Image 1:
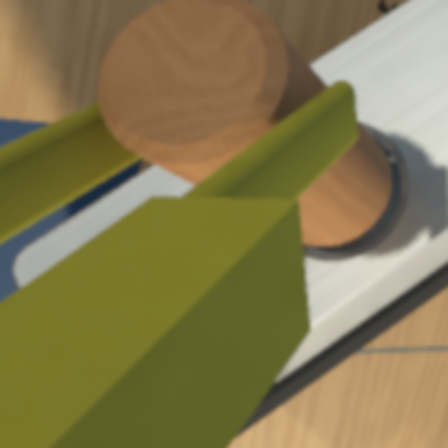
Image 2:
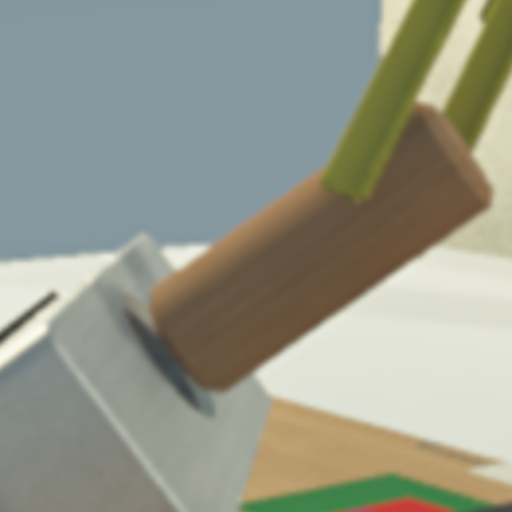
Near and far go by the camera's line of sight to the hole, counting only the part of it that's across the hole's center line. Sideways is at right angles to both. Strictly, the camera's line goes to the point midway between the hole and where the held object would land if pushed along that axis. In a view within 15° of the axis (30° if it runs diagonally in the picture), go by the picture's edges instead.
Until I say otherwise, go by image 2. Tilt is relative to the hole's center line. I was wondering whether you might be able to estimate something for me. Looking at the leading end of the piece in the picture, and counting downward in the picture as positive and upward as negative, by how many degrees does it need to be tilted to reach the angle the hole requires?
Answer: +2°
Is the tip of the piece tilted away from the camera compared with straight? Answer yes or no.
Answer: yes
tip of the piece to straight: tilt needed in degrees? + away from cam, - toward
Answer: -4°
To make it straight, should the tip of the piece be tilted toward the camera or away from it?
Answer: The tip should be tilted 4° toward the camera.
